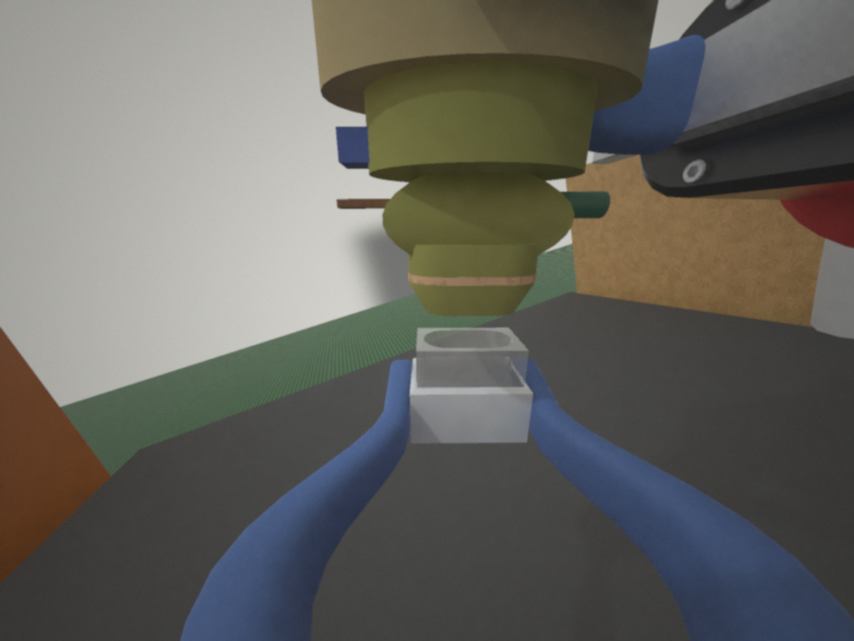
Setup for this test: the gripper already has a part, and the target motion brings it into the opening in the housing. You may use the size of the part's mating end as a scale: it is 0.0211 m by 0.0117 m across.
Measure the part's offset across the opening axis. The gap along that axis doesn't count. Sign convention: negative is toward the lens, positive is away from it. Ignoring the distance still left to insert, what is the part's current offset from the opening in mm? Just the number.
-17
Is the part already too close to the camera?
Yes
